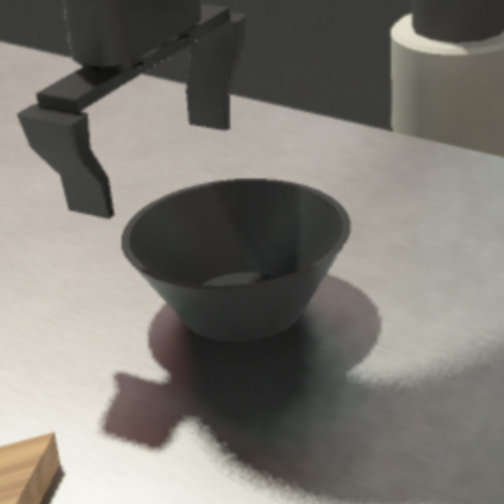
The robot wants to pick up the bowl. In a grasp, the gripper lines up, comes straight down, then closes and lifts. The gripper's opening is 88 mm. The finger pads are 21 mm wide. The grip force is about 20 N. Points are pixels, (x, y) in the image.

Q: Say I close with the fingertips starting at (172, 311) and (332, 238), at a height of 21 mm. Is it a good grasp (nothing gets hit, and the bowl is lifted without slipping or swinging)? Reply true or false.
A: false
